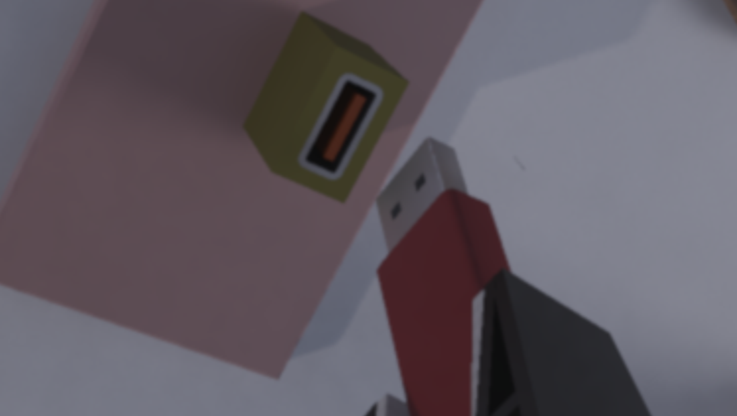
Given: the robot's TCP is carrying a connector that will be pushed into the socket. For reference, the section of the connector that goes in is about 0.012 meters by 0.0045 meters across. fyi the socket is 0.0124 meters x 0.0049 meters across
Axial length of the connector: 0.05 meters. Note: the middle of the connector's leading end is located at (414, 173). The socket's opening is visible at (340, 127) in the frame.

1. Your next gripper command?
Tilt the connector's tail end 7° right and 20° toward the top of the picture, pivoting on its tip. Shift the connector 6.6 mm left and 3.4 mm toward the top of the picture. Then push it straight in.

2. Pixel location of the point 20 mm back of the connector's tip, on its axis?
(444, 282)

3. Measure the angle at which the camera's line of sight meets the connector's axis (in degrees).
42

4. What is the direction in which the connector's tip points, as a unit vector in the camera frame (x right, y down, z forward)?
[-0.21, -0.71, 0.67]

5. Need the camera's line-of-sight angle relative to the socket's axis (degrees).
23

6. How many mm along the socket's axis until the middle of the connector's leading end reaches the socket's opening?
11.3 mm

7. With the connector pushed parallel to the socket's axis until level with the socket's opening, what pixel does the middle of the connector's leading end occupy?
(389, 145)
